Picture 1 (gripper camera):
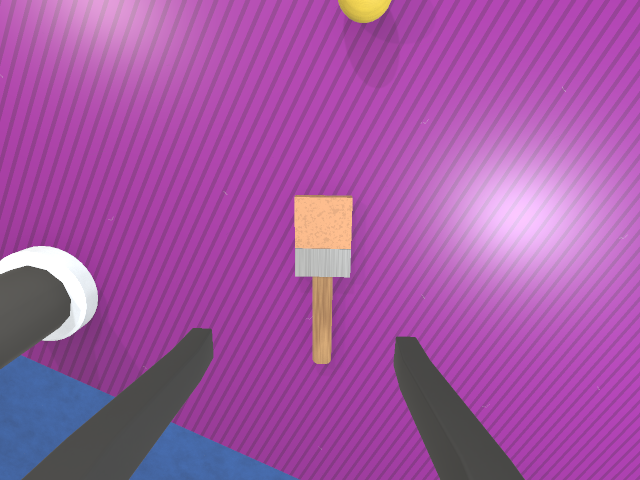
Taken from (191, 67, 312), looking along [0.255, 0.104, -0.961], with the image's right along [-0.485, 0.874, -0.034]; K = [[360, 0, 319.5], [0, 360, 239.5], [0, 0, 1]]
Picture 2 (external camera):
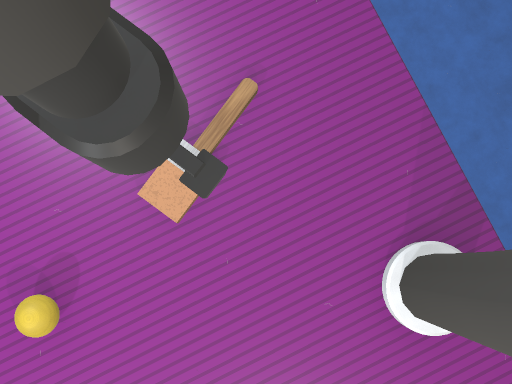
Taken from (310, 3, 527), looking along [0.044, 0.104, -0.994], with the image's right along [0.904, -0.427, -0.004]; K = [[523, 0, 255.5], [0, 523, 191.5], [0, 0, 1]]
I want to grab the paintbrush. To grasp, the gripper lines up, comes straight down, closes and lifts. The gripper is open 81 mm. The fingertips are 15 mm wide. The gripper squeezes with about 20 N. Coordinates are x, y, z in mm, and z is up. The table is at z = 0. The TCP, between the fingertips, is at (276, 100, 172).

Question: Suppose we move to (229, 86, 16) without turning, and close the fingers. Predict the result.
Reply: The fingers miss it, and close on air.

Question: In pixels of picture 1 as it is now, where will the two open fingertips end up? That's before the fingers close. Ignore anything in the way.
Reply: (281, 190) and (379, 193)
